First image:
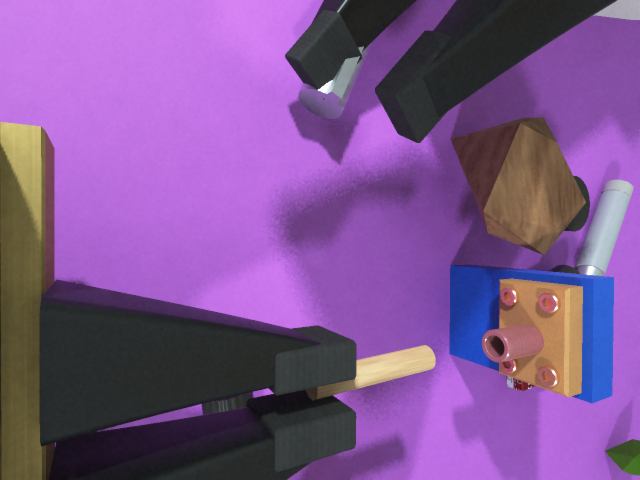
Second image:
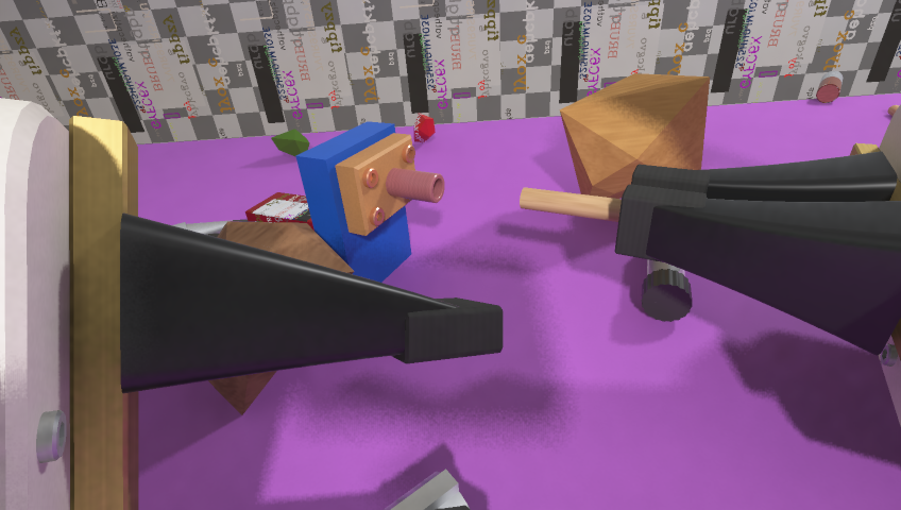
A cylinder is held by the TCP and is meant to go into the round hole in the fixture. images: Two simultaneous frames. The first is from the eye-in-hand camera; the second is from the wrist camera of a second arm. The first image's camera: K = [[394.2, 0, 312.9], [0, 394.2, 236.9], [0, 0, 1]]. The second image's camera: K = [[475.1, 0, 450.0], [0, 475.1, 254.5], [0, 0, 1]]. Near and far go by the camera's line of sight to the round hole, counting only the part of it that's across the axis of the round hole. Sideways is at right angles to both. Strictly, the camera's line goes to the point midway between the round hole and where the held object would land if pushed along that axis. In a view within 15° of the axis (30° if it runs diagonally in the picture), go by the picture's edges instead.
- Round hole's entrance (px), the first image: (494, 346)
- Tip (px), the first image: (426, 357)
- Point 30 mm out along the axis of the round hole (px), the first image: (426, 359)
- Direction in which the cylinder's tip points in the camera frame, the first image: [0.88, -0.03, 0.48]
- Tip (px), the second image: (523, 198)
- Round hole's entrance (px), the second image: (438, 188)
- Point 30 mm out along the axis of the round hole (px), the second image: (518, 200)
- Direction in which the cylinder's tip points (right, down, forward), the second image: [-0.90, -0.17, 0.40]
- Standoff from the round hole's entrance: 32.0 mm
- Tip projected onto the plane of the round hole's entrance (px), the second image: (435, 185)
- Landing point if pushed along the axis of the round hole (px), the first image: (499, 342)

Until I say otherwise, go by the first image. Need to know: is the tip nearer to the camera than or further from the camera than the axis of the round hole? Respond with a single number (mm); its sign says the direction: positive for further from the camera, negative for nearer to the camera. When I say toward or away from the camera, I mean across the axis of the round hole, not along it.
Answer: -2.4

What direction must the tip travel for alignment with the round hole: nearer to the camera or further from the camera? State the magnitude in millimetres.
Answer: 2.4 mm further

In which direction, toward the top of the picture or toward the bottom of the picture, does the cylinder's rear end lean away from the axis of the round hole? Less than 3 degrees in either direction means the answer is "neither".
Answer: neither

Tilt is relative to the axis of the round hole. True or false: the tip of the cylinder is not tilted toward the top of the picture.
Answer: False

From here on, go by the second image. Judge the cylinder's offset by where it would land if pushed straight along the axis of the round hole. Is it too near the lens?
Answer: Yes

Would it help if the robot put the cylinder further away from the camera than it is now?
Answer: Yes
